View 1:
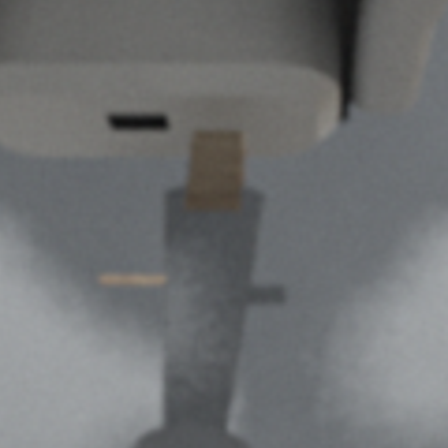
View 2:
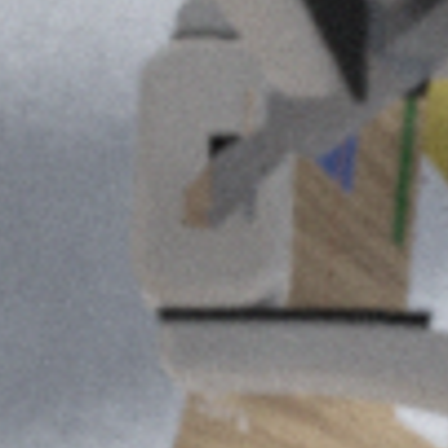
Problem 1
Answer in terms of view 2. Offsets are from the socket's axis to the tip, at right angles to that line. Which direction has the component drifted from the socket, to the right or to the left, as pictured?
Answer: It has drifted to the left.
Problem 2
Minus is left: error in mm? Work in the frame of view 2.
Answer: -4.3 mm
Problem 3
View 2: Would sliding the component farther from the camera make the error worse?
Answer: No
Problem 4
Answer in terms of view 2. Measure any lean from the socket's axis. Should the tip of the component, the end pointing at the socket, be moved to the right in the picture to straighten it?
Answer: Yes
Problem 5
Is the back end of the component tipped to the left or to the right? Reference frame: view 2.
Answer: right
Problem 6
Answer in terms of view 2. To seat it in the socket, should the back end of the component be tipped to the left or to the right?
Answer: left
